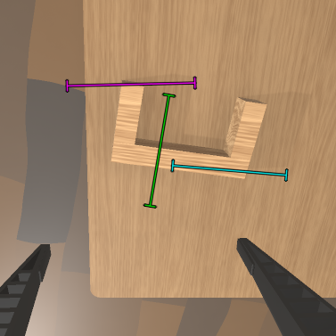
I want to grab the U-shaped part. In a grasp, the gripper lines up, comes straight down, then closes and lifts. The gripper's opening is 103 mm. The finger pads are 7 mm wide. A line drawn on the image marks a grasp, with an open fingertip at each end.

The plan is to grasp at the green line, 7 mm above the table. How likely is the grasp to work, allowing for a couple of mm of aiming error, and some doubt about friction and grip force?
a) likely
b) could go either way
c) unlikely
a
